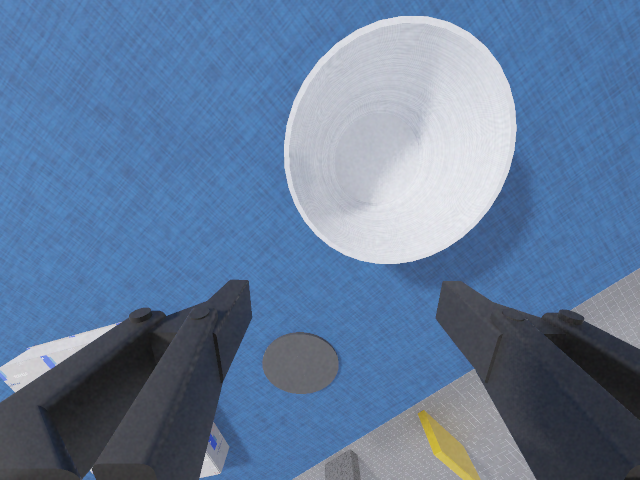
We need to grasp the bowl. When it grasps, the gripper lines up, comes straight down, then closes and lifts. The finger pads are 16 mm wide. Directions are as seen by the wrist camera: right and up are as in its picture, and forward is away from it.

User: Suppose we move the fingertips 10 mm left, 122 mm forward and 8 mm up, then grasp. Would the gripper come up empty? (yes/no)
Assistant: yes
